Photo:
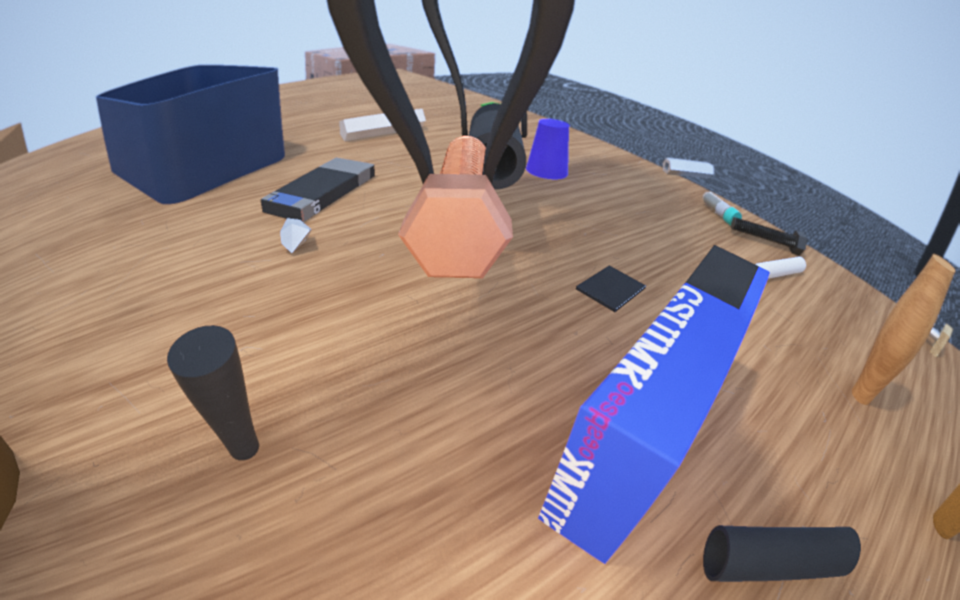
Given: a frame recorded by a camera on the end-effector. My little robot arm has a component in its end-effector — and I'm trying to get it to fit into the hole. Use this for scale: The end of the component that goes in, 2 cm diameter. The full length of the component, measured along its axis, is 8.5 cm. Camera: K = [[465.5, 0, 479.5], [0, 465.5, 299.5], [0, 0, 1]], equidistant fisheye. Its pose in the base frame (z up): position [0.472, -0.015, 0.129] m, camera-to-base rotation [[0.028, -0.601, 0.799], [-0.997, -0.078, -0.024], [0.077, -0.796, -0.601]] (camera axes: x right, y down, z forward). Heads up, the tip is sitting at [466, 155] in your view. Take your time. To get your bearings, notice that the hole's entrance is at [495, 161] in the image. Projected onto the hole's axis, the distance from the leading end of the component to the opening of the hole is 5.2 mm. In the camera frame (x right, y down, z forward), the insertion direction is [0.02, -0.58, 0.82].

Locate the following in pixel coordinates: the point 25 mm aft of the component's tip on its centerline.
[464, 172]

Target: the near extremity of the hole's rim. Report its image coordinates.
[497, 140]

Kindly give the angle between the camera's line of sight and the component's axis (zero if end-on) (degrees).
18

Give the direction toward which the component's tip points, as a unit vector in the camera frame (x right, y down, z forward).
[0.02, -0.58, 0.82]

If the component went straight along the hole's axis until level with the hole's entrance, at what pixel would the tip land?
[467, 152]

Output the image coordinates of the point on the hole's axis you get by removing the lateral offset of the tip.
[495, 164]

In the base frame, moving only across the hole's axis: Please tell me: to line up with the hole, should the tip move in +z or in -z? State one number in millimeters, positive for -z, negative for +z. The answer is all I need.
+3.5

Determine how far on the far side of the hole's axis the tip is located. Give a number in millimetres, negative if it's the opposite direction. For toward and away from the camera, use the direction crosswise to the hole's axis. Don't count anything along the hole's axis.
-3.9

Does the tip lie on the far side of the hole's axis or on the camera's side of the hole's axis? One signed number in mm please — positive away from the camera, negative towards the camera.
-3.9

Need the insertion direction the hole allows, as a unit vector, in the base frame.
[1.00, 0.01, -0.03]

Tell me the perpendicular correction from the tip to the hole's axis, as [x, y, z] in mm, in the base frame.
[0.0, -14.0, -3.5]

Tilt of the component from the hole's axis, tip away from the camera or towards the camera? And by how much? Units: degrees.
0 degrees
